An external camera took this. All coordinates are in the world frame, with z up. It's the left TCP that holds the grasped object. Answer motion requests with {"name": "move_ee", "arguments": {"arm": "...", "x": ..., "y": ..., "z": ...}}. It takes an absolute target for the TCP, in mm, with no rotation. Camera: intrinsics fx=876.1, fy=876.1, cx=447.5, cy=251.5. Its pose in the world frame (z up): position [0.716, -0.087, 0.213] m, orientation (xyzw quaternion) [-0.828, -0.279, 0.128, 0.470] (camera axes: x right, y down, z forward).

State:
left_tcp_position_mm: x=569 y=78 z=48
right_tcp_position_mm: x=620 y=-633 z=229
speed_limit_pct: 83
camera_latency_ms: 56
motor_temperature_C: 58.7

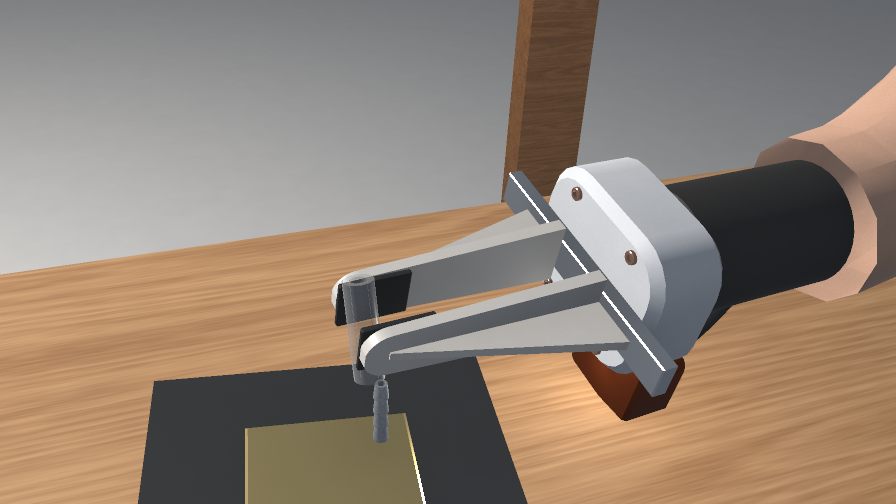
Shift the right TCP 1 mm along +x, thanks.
{"name": "move_ee", "arguments": {"arm": "right", "x": 621, "y": -633, "z": 229}}
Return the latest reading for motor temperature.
58.7 C
